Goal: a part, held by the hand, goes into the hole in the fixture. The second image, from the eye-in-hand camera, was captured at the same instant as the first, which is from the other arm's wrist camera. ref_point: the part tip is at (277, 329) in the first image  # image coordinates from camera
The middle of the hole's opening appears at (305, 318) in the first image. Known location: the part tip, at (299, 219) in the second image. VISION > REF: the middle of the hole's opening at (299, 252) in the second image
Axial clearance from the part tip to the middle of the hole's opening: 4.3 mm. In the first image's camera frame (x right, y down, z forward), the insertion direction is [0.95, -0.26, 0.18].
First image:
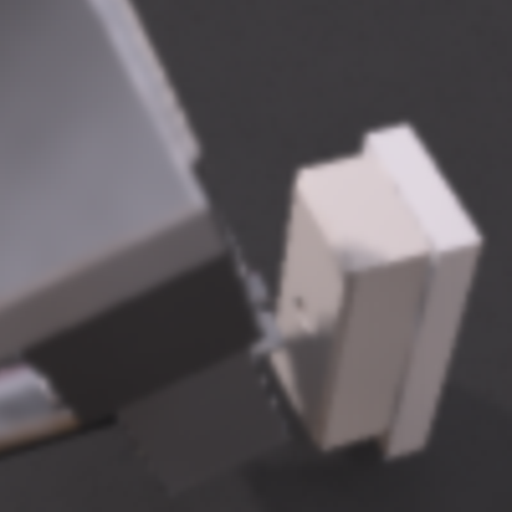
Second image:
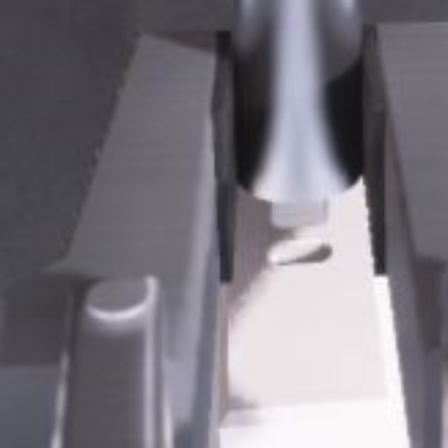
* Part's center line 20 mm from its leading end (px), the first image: (148, 369)
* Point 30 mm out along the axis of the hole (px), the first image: (111, 371)
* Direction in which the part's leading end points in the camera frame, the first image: [0.95, -0.29, 0.11]
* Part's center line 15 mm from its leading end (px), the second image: (298, 122)
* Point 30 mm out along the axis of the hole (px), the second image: (293, 65)
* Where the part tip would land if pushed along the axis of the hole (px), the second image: (300, 243)
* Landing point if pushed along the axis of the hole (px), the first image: (304, 322)
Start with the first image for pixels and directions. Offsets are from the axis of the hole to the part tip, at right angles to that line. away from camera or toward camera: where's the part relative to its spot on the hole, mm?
away from camera, 1 mm
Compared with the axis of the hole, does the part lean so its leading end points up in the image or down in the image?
Up
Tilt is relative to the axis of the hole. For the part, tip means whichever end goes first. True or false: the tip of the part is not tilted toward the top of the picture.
False
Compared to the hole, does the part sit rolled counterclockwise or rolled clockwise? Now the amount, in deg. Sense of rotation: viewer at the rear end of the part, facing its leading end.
Counterclockwise, 0.8 degrees
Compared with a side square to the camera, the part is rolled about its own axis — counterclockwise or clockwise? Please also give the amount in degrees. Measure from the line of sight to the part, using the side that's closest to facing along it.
Hard to tell from this view: probably between 6.0 degrees counterclockwise and 58.0 degrees counterclockwise. I'd look again from closer, or from another side.
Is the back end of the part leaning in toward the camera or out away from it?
away
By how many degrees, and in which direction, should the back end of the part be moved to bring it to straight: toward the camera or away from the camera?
3.9°, toward the camera
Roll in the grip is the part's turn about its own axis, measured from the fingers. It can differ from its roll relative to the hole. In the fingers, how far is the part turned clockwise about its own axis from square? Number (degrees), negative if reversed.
-2.7
